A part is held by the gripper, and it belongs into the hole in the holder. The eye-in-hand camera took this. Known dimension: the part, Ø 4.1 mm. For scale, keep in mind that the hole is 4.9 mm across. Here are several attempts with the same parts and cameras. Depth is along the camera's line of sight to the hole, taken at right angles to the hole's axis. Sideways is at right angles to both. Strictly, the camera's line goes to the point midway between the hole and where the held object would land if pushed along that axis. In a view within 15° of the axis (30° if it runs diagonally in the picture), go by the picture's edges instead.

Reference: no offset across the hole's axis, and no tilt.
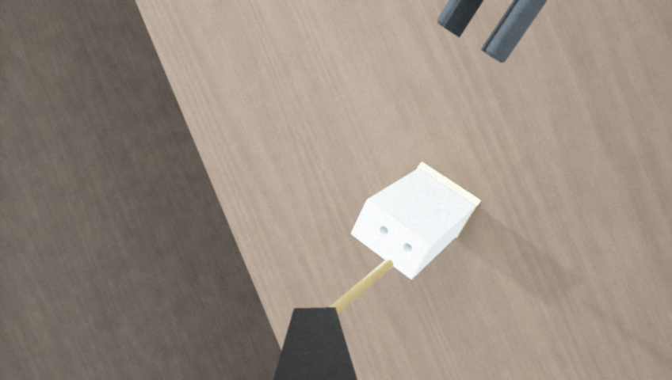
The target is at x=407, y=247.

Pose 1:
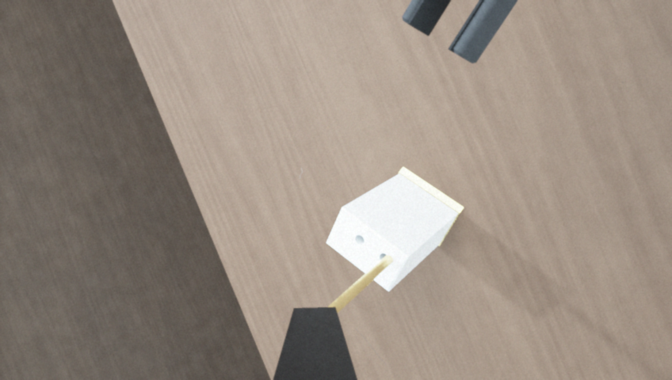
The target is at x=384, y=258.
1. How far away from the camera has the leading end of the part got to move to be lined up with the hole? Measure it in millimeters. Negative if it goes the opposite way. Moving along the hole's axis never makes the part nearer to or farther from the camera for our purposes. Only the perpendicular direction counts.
2.0
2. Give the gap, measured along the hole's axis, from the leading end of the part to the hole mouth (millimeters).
0.2

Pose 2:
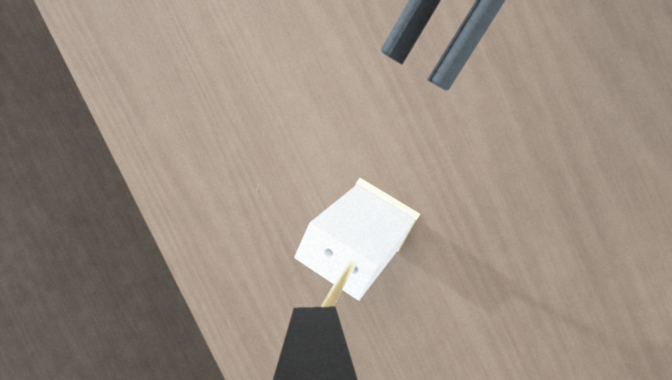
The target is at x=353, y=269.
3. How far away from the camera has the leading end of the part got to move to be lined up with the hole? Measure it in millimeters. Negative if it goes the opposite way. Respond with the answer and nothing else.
2.4
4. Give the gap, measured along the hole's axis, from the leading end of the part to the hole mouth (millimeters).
1.4

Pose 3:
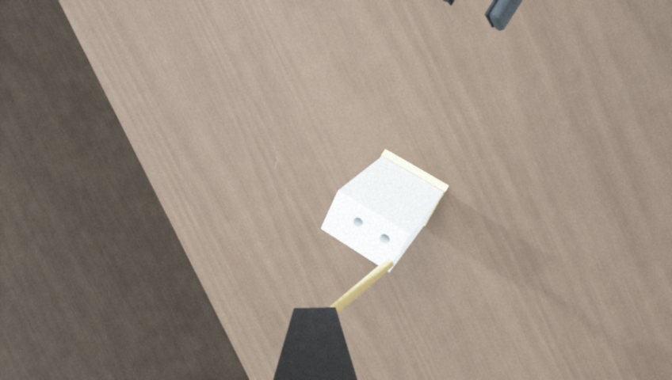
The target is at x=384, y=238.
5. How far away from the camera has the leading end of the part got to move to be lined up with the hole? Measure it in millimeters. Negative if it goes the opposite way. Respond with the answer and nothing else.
-6.6
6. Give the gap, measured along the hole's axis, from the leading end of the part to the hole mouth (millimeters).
2.3

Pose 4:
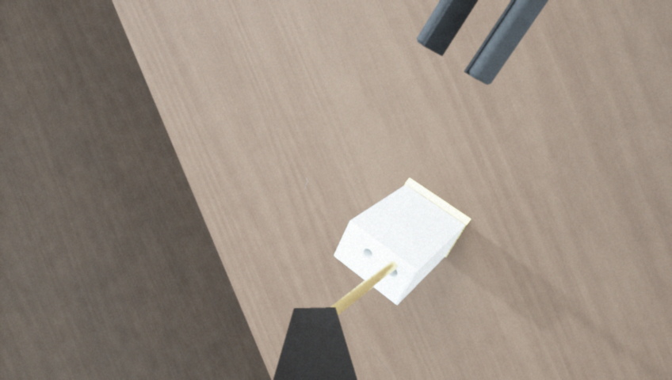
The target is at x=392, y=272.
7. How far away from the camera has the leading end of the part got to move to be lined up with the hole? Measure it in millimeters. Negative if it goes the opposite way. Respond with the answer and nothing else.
3.3
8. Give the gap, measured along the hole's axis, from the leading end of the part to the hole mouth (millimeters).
0.2

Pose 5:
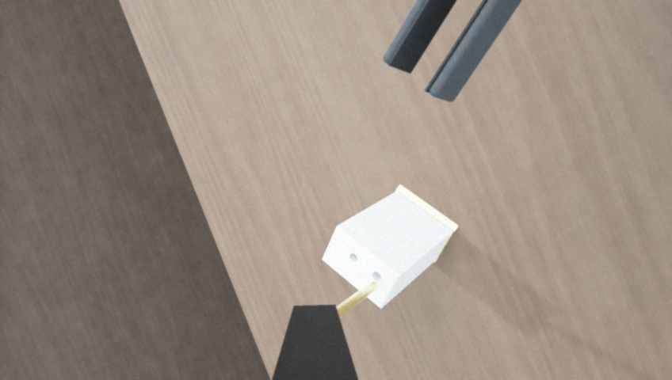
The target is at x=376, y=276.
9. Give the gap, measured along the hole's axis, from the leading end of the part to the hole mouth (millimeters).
3.4

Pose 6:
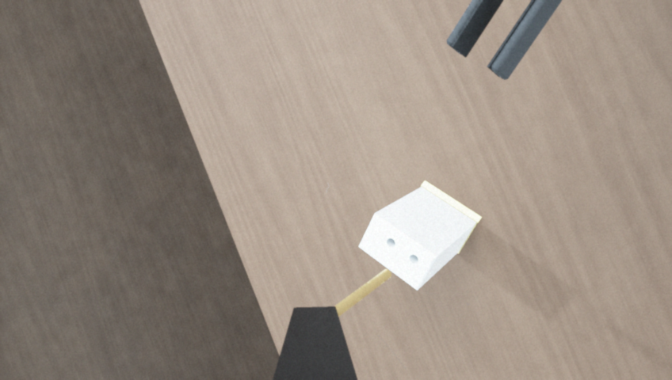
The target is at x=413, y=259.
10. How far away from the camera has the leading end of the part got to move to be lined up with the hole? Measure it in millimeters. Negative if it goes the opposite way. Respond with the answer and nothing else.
2.5
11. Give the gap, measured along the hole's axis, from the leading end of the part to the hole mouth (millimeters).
27.1

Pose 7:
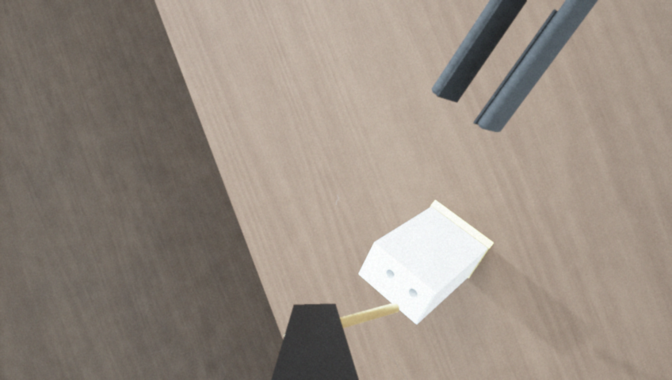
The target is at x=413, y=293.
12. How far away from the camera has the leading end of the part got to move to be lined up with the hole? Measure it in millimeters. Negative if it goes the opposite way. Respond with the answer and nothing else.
0.0
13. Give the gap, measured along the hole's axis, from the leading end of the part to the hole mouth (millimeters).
14.8
